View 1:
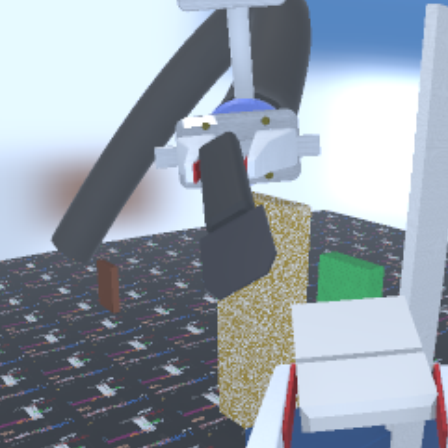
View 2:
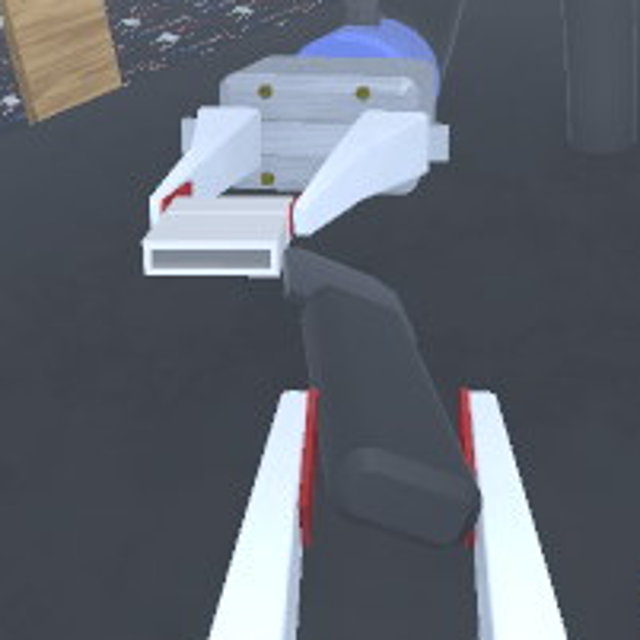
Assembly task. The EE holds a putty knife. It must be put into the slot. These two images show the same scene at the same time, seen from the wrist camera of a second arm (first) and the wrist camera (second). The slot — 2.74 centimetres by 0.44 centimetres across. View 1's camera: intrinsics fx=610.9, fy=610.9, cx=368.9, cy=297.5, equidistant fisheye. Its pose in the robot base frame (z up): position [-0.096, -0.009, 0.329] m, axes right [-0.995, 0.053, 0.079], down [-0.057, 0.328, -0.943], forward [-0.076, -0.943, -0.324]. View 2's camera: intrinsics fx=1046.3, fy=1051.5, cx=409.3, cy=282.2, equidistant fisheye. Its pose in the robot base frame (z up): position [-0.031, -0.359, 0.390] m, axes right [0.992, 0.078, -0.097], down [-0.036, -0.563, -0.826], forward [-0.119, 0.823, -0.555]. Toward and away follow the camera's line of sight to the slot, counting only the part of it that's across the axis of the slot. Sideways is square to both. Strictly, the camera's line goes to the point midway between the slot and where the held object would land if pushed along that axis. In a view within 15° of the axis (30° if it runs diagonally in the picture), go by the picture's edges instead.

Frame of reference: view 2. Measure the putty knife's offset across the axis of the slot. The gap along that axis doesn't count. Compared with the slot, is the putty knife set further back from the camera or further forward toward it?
Further forward
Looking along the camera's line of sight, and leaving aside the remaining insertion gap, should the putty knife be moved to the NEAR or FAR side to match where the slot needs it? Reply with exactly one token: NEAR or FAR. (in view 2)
FAR
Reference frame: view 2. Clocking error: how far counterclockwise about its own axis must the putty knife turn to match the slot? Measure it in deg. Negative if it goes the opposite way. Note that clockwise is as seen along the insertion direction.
24.4
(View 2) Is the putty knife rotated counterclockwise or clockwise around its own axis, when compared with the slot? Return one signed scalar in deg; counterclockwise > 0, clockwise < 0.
-24.4
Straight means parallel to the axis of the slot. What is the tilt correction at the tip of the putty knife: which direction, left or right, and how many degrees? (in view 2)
Right, 5.7°
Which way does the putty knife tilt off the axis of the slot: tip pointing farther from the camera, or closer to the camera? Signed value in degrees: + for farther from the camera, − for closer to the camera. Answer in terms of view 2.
5.4
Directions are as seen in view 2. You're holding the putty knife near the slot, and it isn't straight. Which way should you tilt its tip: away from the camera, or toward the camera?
toward
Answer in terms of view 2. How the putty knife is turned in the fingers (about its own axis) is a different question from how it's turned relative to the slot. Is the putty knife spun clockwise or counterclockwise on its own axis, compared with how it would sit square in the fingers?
Clockwise
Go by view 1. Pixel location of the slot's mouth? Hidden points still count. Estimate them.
[348, 311]
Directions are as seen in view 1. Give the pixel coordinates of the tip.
[242, 286]
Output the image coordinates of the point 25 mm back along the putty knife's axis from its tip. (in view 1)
[234, 242]
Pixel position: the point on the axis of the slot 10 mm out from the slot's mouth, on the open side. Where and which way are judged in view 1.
[344, 291]
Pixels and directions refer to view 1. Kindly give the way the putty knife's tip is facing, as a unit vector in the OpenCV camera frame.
[0.27, 0.59, -0.76]
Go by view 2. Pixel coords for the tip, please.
[336, 264]
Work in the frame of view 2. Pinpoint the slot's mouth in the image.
[210, 259]
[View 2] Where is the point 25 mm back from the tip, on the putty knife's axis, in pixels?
[346, 299]
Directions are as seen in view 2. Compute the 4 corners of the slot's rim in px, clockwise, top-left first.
[150, 249], [269, 249], [270, 268], [151, 268]
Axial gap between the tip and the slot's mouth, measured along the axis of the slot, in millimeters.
12 mm
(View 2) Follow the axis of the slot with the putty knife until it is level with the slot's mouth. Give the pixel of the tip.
[339, 247]
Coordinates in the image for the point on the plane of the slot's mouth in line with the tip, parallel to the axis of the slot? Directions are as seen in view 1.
[241, 311]
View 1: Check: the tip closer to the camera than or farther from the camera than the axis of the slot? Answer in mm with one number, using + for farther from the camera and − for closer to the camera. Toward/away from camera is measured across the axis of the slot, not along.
-3
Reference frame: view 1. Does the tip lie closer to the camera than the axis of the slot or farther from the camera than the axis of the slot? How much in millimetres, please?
3 mm closer
